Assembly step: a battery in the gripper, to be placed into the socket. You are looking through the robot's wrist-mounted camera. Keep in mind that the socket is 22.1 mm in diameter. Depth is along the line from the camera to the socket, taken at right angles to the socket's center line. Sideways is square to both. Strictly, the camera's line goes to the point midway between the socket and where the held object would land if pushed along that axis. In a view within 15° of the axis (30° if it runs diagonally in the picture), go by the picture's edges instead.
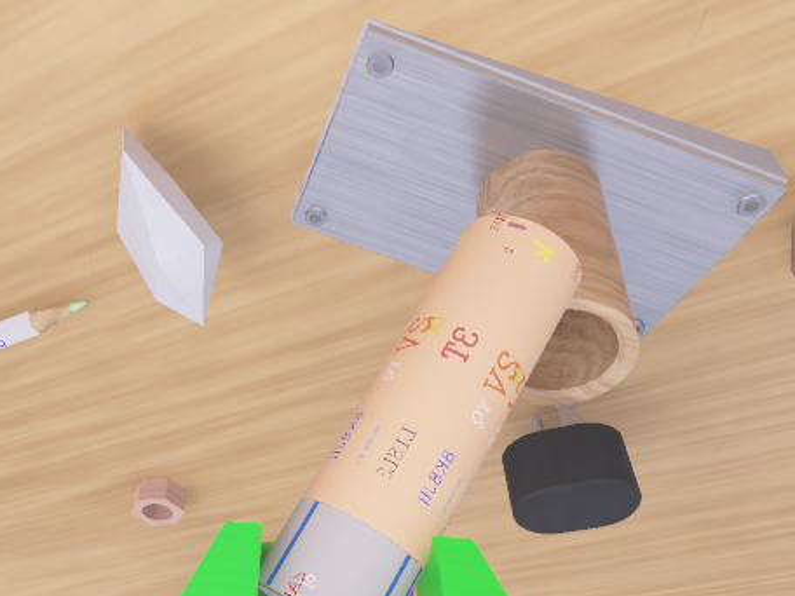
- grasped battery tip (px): (520, 256)
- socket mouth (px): (558, 355)
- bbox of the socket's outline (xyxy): [500, 313, 619, 393]
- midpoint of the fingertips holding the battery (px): (342, 548)
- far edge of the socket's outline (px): (563, 393)
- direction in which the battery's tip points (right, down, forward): [0.53, -0.81, 0.26]
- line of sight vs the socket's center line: 44°
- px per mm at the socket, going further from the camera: 3.6
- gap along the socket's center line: 5.4 mm
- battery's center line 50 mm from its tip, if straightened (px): (546, 495)
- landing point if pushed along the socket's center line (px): (518, 238)
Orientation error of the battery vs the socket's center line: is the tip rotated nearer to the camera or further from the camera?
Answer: nearer
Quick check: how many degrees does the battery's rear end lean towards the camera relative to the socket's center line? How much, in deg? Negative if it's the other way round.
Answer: -13
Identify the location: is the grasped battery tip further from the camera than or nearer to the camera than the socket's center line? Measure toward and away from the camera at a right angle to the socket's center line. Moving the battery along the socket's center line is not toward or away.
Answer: nearer
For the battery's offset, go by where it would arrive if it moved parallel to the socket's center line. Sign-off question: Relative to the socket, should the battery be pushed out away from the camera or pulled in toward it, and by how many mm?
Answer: Out away from the camera, 29.6 mm
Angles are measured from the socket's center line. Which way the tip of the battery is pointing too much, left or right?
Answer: It points too much to the right.
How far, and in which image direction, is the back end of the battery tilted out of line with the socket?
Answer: 29° to the left
